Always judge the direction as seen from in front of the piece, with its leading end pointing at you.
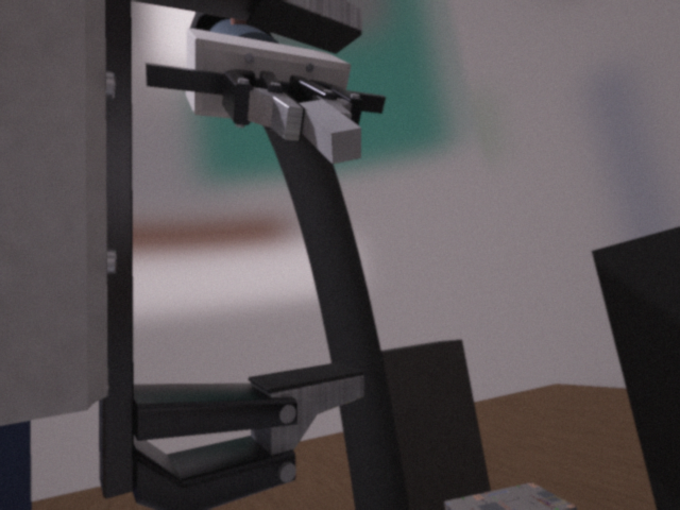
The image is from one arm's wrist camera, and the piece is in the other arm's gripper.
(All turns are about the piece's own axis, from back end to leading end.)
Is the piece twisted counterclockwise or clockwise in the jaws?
counterclockwise

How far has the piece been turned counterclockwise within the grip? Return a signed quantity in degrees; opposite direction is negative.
14
